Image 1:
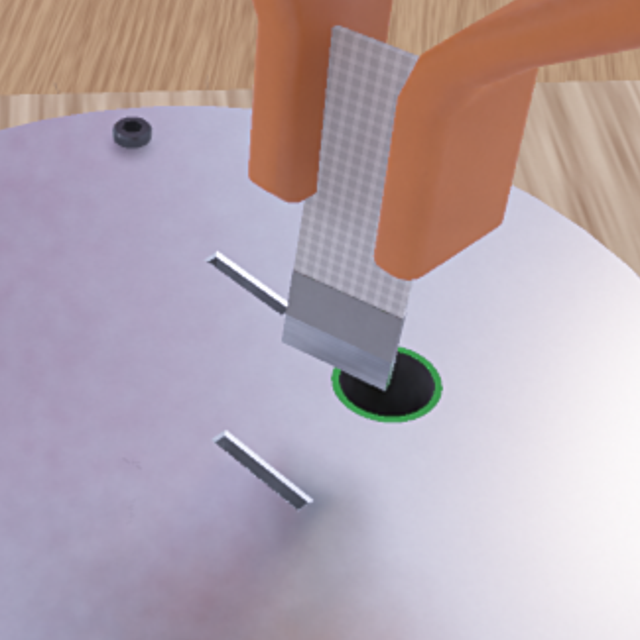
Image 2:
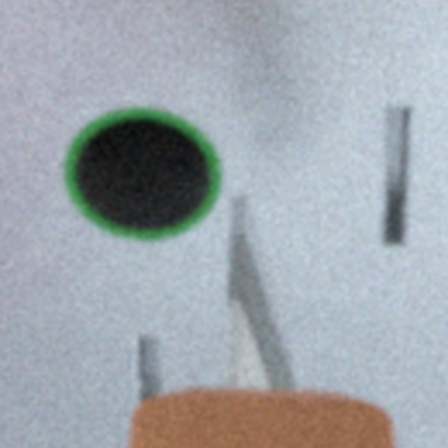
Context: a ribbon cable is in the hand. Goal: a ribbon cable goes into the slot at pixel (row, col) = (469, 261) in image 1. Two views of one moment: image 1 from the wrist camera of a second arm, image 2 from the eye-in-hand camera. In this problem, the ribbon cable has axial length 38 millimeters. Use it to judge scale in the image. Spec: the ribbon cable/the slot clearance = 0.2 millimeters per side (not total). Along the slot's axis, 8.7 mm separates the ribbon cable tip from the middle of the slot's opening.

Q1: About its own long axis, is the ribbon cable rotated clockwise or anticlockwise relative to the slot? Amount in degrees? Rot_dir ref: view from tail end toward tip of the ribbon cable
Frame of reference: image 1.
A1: 16 degrees anticlockwise

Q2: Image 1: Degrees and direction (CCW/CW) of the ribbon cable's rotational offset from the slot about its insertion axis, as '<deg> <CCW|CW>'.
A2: 16 CCW

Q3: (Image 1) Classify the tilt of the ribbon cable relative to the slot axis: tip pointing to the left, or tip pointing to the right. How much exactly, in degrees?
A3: 2 degrees left

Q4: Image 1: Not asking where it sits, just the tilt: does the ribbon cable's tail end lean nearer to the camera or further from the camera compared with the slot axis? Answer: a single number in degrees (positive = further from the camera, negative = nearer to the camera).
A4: -2

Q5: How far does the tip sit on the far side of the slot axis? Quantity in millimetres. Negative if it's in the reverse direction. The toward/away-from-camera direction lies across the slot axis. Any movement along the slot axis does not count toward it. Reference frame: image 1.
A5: 7.8

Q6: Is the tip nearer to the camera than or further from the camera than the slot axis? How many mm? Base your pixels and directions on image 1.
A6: 7.8 mm further

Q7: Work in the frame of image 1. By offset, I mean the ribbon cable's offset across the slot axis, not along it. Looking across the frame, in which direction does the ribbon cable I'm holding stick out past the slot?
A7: To the right.

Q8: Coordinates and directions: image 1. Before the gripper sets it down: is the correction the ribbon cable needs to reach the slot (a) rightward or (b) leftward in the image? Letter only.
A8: b

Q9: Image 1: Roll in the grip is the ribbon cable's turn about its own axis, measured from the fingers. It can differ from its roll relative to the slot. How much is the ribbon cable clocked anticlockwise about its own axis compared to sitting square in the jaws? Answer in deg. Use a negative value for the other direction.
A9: 16

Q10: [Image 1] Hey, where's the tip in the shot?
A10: (334,362)

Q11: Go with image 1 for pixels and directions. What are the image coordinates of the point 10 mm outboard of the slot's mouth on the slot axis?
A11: (267,402)

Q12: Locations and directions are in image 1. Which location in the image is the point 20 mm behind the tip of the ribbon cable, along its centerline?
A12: (364,213)

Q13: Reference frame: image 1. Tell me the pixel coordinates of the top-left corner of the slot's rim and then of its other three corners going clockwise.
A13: (214,439), (225,432), (309,500), (298,507)

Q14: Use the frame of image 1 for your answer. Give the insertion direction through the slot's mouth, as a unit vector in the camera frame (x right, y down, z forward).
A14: [0.01, 0.67, 0.74]

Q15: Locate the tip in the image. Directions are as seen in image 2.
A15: (262,266)

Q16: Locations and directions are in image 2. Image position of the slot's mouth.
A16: (397,180)

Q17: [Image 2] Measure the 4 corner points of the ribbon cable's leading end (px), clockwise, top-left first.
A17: (231,196), (246,193), (292,335), (278,338)

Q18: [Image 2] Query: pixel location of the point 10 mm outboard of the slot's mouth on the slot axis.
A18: (409,281)

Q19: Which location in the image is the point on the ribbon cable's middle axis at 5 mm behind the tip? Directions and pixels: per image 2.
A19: (262,319)

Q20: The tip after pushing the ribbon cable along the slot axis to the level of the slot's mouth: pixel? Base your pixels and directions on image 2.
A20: (263,180)

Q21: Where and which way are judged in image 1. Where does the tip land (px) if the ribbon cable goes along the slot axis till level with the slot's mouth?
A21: (326,421)
